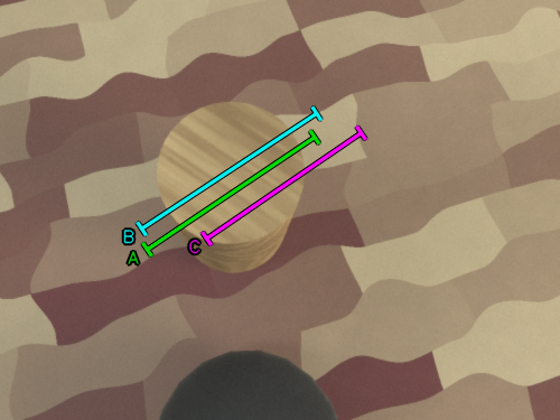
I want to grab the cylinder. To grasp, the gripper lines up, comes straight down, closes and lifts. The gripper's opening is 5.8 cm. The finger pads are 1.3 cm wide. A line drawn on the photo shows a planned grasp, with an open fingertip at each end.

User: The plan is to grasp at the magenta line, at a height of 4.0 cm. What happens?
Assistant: A finger hits the cylinder on the way in.
